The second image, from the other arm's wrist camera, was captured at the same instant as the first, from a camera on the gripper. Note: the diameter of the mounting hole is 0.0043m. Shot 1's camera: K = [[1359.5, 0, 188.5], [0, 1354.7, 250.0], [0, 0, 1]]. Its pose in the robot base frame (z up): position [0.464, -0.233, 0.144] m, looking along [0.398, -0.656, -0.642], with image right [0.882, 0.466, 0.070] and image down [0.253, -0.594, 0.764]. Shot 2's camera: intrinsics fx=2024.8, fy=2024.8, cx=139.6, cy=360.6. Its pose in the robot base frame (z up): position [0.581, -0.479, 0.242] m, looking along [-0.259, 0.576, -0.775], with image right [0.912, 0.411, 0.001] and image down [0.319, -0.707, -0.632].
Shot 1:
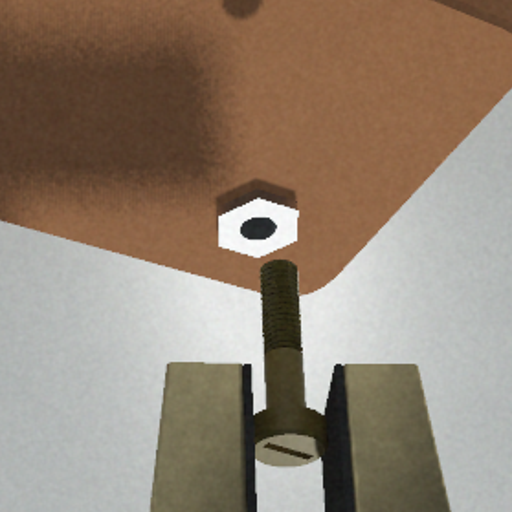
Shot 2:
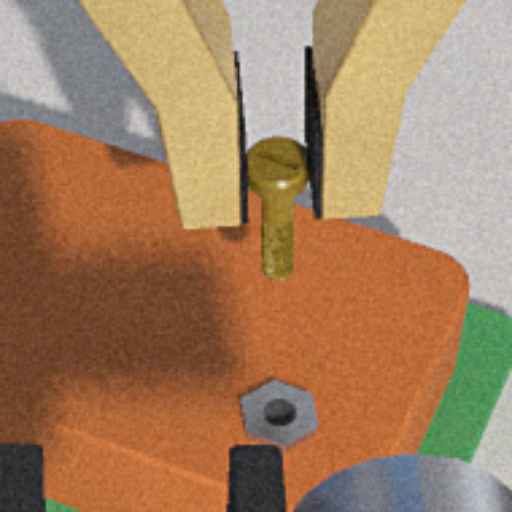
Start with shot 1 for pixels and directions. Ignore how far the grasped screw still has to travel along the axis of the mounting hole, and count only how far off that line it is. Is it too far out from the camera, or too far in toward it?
Too far in toward the camera, 10.7 mm.
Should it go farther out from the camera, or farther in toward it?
Farther out from the camera, 10.7 mm.
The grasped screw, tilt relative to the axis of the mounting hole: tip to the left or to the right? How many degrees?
right, 4°
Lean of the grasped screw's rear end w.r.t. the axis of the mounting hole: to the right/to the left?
left
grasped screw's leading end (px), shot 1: (278, 269)
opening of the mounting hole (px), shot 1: (258, 228)
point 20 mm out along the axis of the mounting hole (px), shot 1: (277, 370)
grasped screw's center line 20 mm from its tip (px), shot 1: (287, 444)
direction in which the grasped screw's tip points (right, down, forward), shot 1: [0.00, -0.82, 0.58]
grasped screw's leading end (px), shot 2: (277, 267)
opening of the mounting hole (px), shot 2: (279, 412)
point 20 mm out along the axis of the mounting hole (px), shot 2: (288, 308)
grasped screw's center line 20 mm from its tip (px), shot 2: (277, 163)
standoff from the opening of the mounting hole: 15.0 mm
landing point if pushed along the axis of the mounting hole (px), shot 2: (271, 345)
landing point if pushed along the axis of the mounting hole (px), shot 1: (263, 163)
